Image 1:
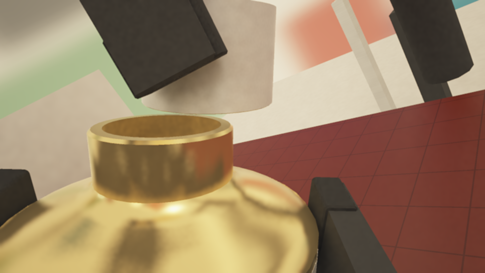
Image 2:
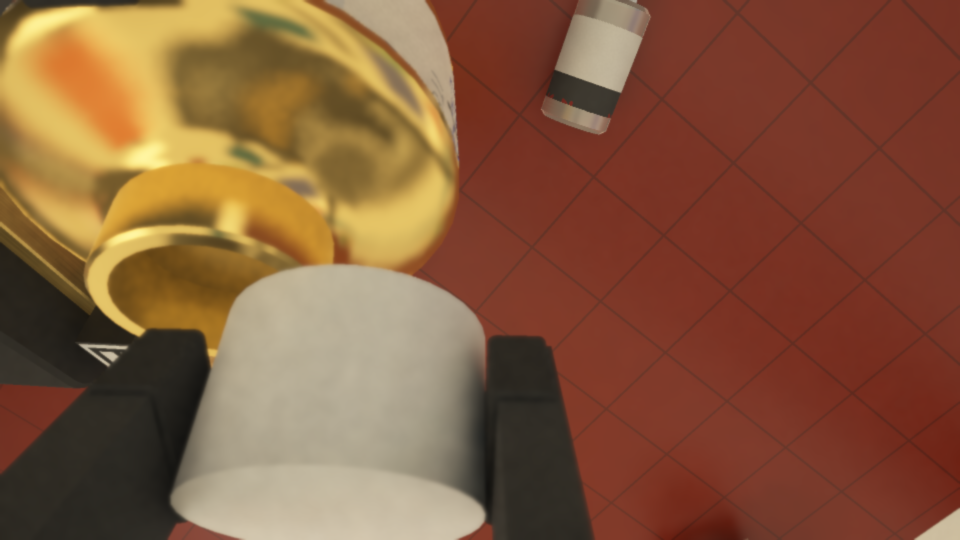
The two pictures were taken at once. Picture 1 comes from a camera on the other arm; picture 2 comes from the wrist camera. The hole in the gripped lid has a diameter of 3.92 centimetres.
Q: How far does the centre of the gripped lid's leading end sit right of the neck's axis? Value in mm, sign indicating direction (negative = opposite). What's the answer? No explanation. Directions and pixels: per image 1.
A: 13.6
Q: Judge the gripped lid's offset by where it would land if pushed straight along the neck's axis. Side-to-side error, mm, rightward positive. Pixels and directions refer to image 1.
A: 13.6 mm
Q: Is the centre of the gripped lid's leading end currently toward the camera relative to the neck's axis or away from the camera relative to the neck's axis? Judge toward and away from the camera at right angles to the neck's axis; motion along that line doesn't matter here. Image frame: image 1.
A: Away
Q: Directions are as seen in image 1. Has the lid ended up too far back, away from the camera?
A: Yes
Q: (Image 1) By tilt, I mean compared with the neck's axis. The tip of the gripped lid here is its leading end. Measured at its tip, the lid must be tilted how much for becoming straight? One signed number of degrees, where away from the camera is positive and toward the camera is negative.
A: -4°
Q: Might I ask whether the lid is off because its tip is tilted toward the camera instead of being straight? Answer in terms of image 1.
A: No
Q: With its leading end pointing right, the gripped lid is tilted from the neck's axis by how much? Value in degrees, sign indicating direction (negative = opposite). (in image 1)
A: 1
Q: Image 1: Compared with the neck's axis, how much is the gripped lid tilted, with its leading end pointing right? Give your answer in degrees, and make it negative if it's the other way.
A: 1
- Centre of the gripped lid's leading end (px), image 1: [208, 100]
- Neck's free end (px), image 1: [164, 124]
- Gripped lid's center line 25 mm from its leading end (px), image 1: [207, 23]
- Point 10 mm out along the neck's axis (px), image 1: [162, 87]
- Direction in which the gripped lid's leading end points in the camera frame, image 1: [-0.02, 0.95, 0.30]
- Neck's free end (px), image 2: [211, 304]
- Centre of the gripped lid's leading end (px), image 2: [361, 339]
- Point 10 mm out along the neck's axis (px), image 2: [198, 355]
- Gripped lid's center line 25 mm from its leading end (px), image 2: [339, 482]
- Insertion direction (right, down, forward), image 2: [-0.08, -0.79, 0.61]
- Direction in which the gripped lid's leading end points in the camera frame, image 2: [-0.01, -0.79, 0.61]
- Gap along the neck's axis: 4.1 mm
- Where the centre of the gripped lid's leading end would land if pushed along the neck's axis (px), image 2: [362, 320]
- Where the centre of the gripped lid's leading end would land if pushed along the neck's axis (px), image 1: [209, 111]
